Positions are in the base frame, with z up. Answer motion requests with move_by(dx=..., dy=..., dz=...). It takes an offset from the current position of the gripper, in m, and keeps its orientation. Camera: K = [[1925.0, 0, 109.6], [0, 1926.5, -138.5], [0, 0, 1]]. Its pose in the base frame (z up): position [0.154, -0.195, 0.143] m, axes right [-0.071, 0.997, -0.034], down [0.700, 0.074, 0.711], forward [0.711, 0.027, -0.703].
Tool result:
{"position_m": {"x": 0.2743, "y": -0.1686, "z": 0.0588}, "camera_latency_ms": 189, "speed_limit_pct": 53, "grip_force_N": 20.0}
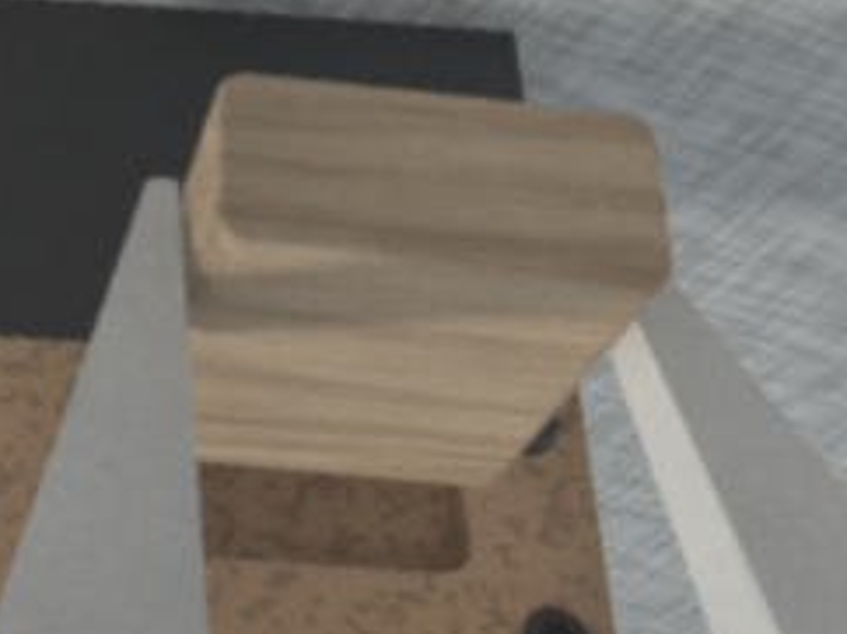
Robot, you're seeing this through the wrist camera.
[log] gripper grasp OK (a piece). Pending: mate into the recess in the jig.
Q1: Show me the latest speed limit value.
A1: 53%

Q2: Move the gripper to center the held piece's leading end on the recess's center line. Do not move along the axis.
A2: move_by(dx=0.0000, dy=-0.0006, dz=0.0012)

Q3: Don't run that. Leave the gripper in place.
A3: move_by(dx=0.0000, dy=0.0000, dz=0.0000)
